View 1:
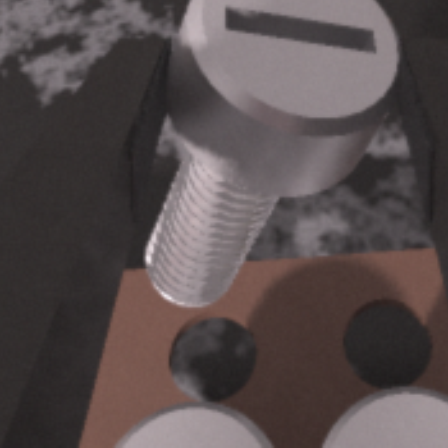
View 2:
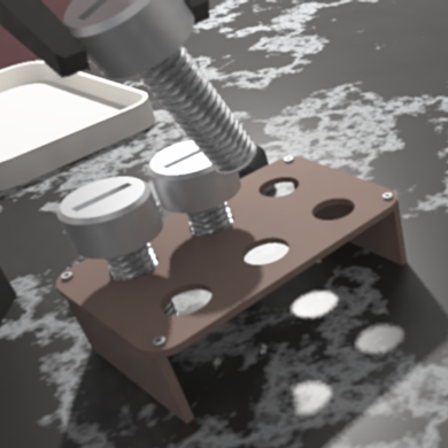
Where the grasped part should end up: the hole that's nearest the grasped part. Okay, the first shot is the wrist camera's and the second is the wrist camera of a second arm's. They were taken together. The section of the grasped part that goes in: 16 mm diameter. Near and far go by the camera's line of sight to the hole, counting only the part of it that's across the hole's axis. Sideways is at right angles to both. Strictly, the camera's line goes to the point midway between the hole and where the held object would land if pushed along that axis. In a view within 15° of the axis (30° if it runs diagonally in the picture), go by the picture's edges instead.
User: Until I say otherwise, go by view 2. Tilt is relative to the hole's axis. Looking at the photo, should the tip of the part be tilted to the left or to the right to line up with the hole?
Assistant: To the left.
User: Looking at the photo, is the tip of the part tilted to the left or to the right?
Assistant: To the right.
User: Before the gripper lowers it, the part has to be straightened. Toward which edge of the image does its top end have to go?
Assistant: Right
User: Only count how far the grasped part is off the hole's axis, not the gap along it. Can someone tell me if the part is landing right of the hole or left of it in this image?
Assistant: It's landing left of it.
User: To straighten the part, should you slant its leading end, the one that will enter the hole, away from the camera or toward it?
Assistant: toward
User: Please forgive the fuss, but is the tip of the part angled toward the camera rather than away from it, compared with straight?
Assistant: No
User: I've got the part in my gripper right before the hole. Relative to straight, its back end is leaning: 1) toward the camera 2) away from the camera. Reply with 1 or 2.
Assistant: 1
